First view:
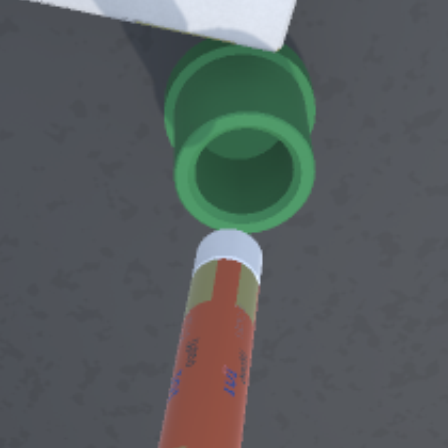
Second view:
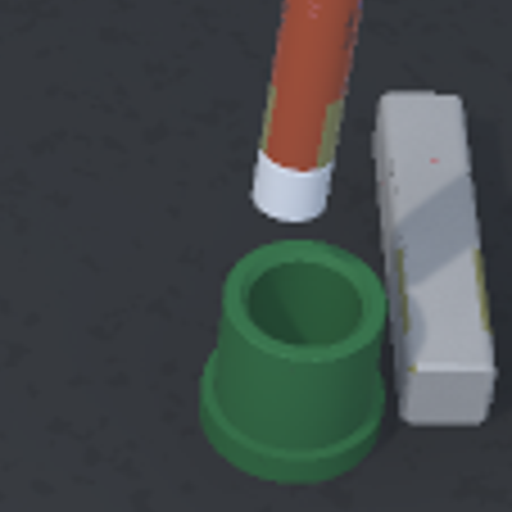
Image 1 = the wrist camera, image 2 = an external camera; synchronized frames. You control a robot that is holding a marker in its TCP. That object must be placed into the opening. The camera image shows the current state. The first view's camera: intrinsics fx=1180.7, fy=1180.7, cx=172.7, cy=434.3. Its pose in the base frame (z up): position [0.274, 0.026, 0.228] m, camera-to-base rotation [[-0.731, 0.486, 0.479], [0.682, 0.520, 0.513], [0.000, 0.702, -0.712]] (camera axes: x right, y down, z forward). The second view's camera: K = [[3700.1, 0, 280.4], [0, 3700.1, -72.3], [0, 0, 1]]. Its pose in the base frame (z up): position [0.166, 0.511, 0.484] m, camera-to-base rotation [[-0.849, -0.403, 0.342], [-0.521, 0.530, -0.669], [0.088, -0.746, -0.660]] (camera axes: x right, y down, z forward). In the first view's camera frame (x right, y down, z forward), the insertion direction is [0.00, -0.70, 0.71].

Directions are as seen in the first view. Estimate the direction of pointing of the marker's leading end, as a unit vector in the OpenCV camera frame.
[0.12, -0.64, 0.76]
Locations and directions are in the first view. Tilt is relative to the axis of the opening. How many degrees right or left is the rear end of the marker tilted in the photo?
6° left.
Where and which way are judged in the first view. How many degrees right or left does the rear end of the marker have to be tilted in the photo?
6° right.
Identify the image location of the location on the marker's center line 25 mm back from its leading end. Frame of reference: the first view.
(217, 332)
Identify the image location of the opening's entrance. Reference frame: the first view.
(244, 176)
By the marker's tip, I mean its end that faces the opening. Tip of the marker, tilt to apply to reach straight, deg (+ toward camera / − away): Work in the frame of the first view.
5°
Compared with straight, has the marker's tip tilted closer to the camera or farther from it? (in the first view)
Farther from the camera.
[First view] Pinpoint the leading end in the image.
(229, 255)
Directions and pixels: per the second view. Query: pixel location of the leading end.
(288, 202)
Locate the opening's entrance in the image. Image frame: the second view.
(305, 298)
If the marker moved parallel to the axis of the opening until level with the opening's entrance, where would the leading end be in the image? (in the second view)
(277, 286)
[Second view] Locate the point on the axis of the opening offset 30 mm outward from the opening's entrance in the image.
(322, 172)
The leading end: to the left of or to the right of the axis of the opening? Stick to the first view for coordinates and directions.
Left
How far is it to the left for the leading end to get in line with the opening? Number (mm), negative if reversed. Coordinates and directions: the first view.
-3.8
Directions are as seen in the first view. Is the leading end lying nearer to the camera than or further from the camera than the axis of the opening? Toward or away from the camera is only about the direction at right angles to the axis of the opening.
Further
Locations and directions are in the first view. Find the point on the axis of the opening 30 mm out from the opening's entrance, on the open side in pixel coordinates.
(251, 269)
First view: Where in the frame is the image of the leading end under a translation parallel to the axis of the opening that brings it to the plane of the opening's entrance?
(226, 194)
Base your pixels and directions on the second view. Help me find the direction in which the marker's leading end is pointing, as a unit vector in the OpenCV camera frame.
[-0.14, 0.82, 0.55]
